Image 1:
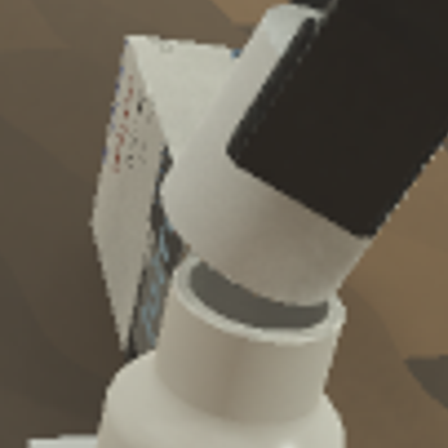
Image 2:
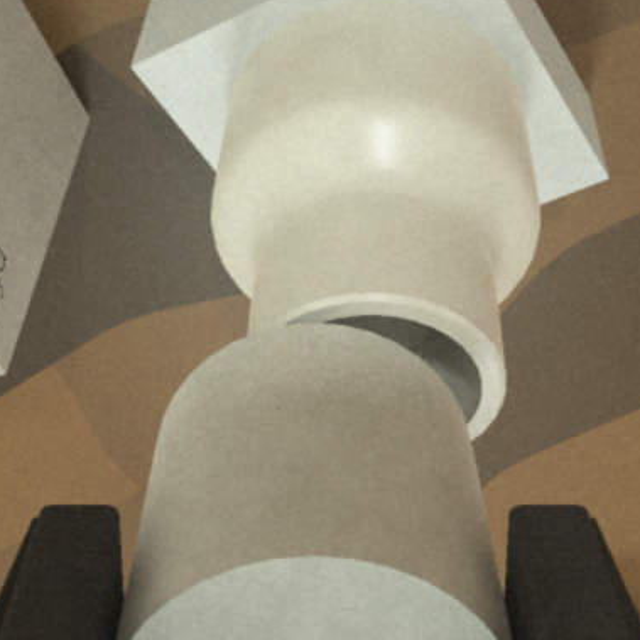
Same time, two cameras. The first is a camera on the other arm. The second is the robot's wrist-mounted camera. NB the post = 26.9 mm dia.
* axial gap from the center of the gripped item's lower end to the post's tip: 6.2 mm
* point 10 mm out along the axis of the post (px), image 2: x=373, y=476
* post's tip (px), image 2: x=373, y=390
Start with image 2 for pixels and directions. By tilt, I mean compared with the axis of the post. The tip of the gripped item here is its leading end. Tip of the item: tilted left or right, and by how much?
Left by 2°
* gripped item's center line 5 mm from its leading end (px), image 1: x=266, y=210
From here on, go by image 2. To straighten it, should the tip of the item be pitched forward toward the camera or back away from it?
The tip should be pitched forward toward the camera.
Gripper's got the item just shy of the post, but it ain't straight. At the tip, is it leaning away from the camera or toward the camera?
Away
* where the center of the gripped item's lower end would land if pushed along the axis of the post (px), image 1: x=241, y=269
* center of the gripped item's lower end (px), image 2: x=314, y=461
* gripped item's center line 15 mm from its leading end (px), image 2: x=314, y=571
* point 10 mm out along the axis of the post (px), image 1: x=274, y=234
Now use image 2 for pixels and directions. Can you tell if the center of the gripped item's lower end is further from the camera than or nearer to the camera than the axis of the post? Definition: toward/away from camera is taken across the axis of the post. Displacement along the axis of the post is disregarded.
further
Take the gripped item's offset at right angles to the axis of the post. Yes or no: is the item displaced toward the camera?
No
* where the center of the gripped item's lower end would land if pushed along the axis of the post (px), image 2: x=316, y=410
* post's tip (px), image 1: x=259, y=292
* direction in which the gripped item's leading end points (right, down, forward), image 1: [-0.50, 0.70, 0.51]
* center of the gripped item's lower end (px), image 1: x=250, y=234
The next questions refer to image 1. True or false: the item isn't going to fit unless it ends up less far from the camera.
True
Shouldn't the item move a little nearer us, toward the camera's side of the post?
Yes
